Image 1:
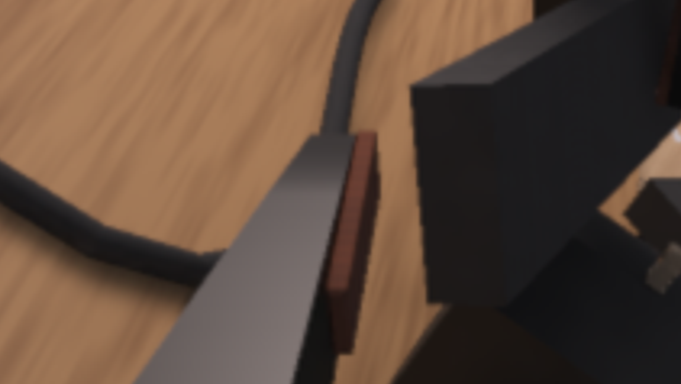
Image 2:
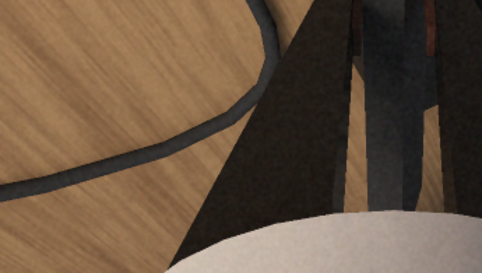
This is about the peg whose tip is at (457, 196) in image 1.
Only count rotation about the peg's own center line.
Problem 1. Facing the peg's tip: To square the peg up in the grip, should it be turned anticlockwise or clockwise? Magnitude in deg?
15° clockwise
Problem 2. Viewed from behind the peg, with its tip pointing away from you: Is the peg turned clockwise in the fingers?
Yes
